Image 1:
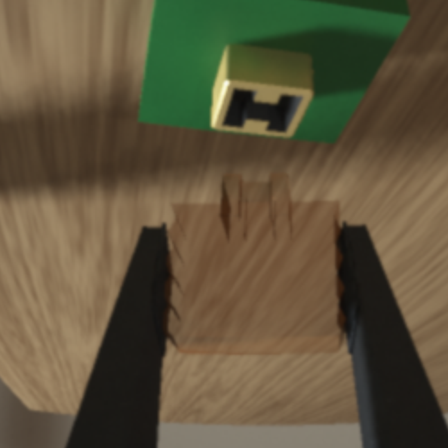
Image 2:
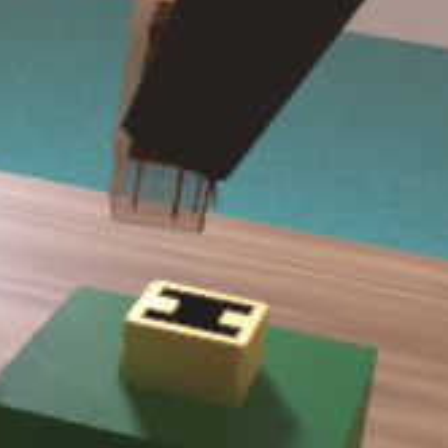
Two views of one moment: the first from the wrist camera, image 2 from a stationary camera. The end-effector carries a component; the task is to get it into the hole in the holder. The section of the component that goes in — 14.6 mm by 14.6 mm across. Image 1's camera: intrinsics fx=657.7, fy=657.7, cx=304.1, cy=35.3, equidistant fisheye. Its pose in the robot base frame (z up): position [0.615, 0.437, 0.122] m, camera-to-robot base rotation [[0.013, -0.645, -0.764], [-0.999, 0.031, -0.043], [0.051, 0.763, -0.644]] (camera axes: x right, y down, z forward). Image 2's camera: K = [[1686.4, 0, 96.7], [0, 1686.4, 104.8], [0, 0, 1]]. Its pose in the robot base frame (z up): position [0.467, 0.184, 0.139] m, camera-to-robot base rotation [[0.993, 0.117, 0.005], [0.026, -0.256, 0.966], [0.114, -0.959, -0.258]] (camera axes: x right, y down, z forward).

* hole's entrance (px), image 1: (261, 111)
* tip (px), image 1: (258, 188)
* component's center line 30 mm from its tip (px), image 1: (255, 312)
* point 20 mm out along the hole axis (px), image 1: (262, 189)
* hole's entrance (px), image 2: (198, 311)
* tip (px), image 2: (153, 215)
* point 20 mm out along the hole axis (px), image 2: (215, 195)
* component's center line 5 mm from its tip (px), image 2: (158, 185)
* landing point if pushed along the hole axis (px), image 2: (142, 302)
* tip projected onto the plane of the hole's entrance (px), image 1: (257, 133)
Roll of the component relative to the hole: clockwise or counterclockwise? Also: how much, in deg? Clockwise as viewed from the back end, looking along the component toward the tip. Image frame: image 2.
counterclockwise, 18°
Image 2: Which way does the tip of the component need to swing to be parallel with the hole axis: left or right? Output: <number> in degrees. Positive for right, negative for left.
2
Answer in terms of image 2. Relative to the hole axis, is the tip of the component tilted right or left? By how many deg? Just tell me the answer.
left, 2°
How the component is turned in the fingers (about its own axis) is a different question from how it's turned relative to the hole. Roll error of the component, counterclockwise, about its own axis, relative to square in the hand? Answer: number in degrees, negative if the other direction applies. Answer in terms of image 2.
6
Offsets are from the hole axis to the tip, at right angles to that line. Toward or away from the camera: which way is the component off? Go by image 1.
Away from the camera
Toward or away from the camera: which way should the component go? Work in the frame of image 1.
Toward the camera
